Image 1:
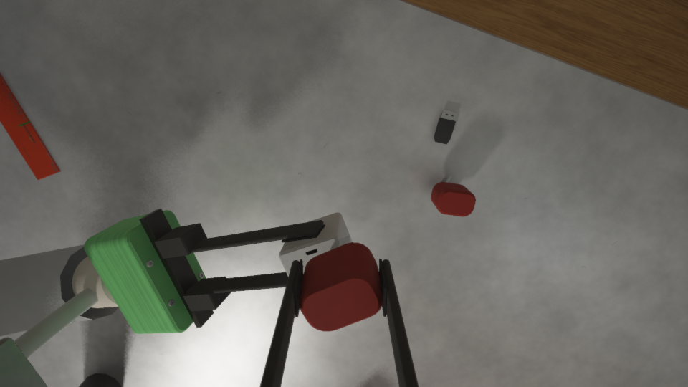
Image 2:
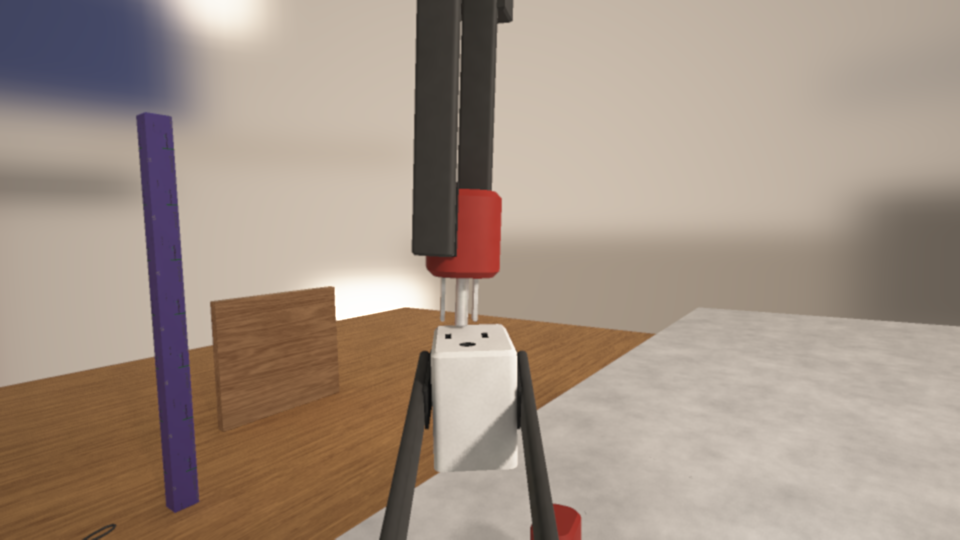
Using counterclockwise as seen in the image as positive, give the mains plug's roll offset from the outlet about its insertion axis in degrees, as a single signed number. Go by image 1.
5
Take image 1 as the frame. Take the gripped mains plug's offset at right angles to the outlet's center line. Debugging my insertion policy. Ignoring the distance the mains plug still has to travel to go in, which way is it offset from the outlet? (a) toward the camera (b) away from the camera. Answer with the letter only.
a
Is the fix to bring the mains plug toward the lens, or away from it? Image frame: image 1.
Away from the lens, 13.7 mm.
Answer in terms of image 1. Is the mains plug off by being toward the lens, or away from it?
Toward the lens, 13.7 mm.
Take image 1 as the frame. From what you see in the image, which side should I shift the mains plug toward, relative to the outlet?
The left
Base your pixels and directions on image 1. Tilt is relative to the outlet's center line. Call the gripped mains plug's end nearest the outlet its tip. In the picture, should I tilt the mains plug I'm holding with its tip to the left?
No
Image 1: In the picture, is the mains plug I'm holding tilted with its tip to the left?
Yes
